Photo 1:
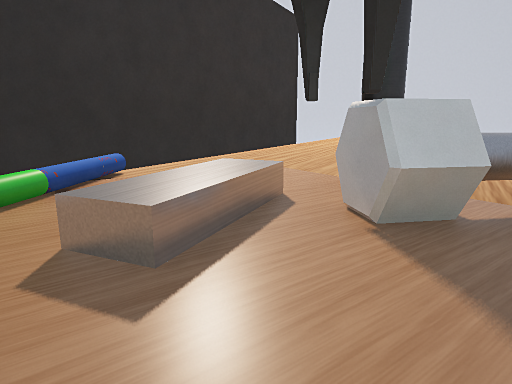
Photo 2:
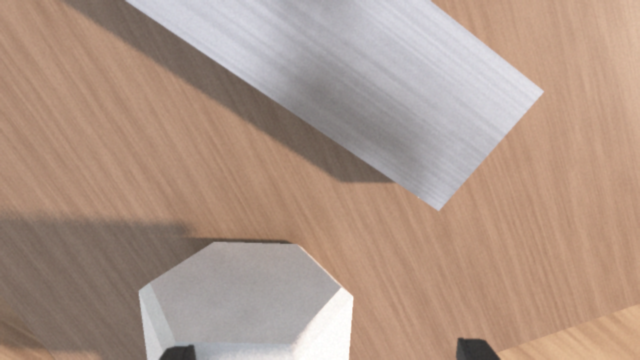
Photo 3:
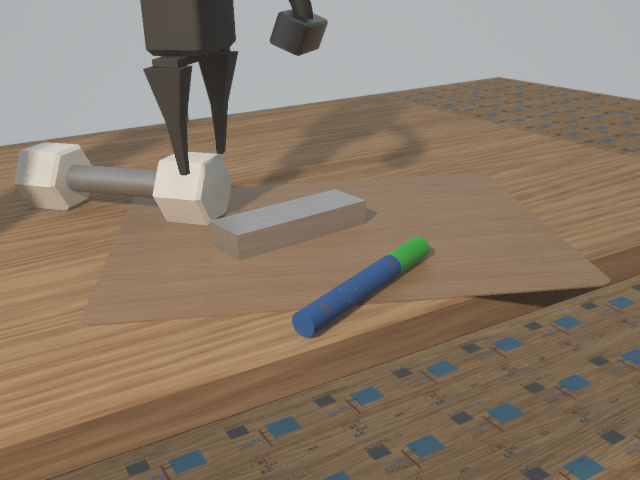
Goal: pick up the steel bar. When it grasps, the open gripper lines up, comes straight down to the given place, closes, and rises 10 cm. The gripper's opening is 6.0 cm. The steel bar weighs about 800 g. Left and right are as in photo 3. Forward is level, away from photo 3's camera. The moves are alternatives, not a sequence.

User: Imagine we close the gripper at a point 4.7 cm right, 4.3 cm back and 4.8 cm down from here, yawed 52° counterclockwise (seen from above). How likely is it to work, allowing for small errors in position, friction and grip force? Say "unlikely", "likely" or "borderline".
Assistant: borderline

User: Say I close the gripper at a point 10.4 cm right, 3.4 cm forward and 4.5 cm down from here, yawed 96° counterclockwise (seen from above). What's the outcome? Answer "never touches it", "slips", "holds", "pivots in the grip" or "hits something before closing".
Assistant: slips
